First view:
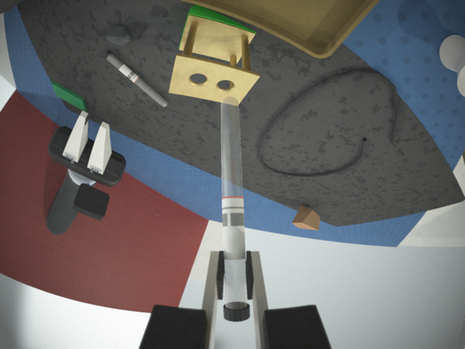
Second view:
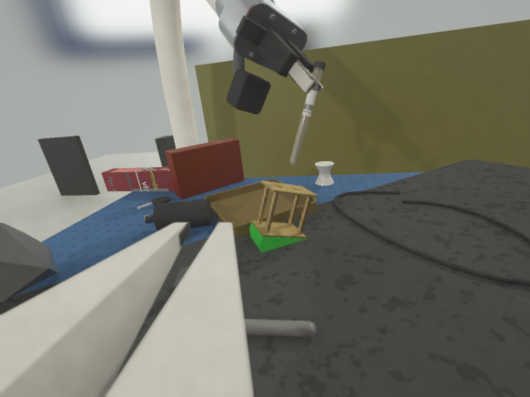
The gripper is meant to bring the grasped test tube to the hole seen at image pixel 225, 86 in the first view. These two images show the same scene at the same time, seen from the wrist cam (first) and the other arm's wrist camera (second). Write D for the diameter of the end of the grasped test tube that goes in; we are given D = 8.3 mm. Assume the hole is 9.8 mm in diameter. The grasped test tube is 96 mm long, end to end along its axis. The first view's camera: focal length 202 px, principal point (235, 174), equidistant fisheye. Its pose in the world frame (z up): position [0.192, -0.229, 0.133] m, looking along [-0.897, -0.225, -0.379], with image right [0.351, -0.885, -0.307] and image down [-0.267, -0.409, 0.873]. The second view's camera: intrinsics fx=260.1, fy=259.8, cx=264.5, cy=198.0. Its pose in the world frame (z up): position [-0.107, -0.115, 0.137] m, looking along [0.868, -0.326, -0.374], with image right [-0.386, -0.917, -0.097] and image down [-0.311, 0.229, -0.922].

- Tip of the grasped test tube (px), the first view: (229, 98)
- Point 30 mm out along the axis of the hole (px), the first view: (224, 129)
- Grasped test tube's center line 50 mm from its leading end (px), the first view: (232, 203)
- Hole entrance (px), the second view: (296, 188)
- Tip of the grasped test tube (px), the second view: (292, 165)
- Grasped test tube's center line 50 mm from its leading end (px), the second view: (306, 114)
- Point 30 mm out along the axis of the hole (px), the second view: (304, 158)
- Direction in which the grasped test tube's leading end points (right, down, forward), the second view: [-0.24, 0.94, 0.23]
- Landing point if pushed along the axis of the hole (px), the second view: (288, 184)
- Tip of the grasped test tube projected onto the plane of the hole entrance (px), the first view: (230, 69)
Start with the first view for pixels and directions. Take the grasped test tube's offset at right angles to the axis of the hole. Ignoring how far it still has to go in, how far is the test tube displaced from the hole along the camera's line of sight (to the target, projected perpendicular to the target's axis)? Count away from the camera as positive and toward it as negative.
-14.2 mm
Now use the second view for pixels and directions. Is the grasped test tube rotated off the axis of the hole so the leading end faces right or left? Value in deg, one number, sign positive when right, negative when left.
-1.0
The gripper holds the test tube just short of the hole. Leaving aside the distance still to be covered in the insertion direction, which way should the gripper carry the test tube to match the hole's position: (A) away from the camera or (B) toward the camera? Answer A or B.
B
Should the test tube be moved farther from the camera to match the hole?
No
